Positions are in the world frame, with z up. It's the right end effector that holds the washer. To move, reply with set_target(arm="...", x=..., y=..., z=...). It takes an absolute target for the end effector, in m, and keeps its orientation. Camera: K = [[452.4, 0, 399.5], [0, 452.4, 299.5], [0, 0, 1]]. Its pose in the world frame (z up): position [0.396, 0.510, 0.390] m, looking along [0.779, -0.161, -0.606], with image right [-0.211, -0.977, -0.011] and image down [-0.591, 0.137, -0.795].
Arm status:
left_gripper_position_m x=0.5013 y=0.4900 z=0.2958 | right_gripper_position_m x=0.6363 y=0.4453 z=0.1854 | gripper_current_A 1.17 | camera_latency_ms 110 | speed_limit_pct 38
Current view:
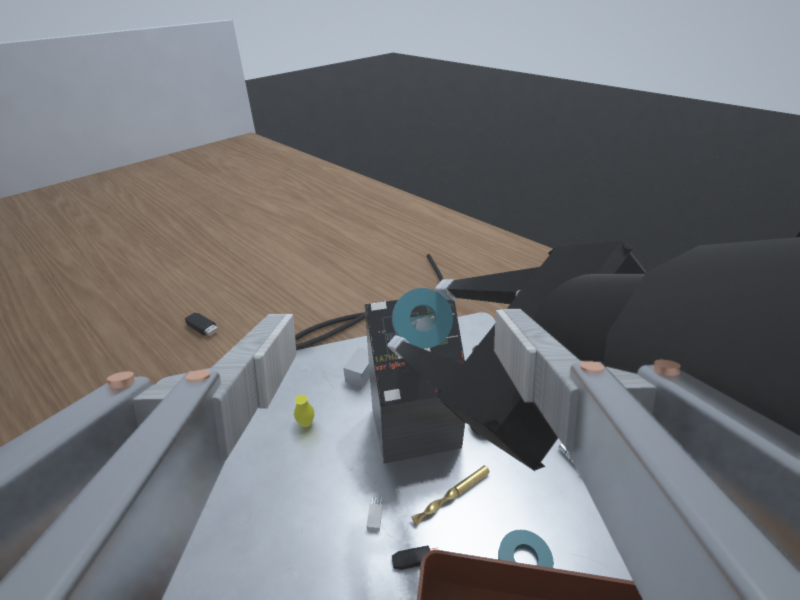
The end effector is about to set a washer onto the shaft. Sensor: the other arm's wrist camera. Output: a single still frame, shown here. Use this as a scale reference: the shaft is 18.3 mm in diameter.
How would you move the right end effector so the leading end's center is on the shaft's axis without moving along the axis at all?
set_target(arm="right", x=0.6311, y=0.4400, z=0.1800)
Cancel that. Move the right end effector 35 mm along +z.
set_target(arm="right", x=0.6363, y=0.4453, z=0.2204)
